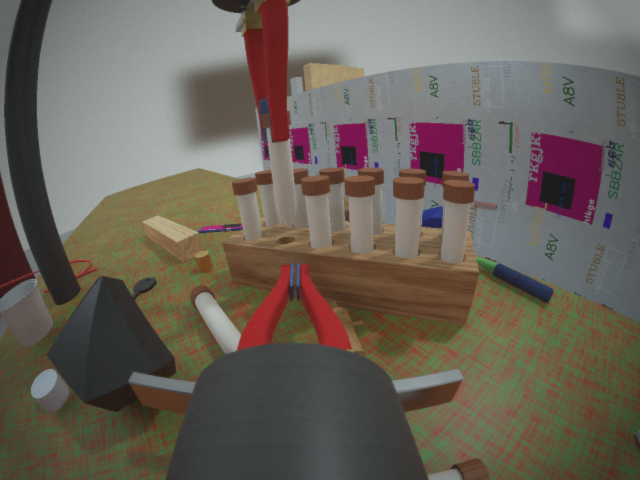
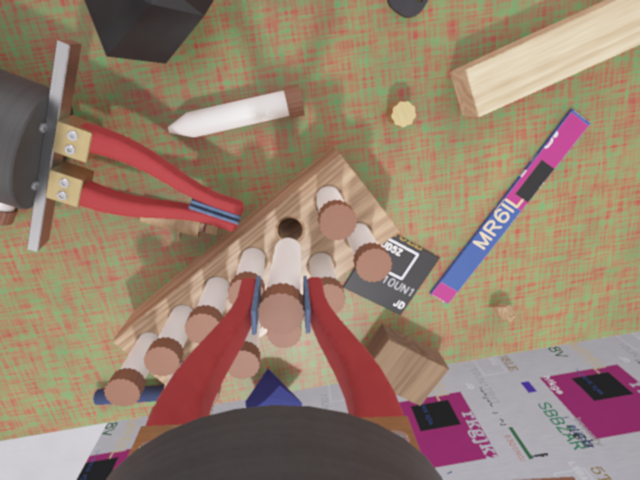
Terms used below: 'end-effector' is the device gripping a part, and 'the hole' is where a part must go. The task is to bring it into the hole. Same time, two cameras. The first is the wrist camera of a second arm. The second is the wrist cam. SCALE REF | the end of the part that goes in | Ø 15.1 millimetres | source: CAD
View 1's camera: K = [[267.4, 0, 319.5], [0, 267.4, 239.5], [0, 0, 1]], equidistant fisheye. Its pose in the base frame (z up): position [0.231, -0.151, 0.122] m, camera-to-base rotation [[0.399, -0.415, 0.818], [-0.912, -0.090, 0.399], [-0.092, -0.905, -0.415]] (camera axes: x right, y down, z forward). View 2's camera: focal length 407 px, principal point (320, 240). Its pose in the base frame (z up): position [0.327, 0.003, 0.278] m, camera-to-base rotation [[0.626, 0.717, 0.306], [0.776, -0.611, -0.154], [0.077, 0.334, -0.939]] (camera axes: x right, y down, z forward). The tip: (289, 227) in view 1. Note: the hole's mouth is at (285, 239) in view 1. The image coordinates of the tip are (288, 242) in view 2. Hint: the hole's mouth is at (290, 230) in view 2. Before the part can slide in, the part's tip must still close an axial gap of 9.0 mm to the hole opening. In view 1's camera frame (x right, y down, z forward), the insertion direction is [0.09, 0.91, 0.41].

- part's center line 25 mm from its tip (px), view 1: (285, 195)
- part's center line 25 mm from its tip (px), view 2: (287, 258)
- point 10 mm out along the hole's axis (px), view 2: (290, 236)
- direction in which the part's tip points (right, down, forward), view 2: [-0.03, -0.33, 0.94]
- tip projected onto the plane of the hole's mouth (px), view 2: (288, 237)
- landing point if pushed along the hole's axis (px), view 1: (290, 237)
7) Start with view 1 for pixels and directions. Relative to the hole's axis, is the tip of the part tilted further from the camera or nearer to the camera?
further
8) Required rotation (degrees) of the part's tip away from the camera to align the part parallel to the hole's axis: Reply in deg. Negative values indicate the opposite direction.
-2
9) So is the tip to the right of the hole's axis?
yes
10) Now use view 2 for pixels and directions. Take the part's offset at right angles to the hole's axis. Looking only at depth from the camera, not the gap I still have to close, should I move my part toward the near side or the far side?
Toward the near side.
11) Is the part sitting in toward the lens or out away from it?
out
